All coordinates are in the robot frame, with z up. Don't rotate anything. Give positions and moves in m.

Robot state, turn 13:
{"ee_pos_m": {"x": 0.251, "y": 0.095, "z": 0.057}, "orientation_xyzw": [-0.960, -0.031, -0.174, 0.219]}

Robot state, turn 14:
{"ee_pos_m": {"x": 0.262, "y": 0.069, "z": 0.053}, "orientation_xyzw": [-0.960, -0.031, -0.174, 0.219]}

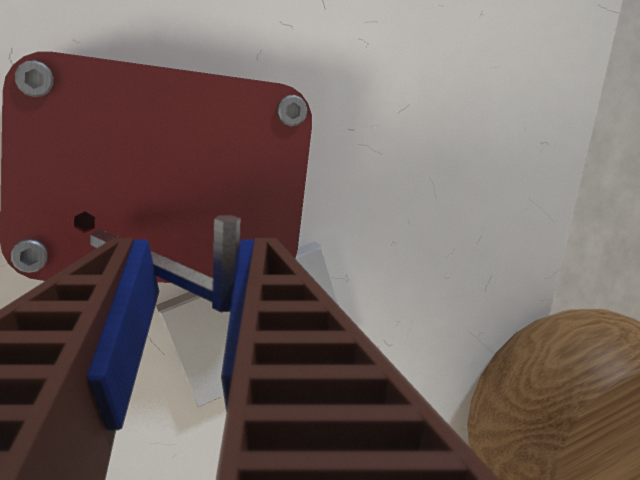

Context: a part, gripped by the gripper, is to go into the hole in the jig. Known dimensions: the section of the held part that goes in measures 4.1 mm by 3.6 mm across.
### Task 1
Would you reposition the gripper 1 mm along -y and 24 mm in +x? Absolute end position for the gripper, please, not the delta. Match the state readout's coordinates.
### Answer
{"x": 0.286, "y": 0.068, "z": 0.053}

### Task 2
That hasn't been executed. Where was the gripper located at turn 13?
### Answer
{"x": 0.251, "y": 0.095, "z": 0.057}
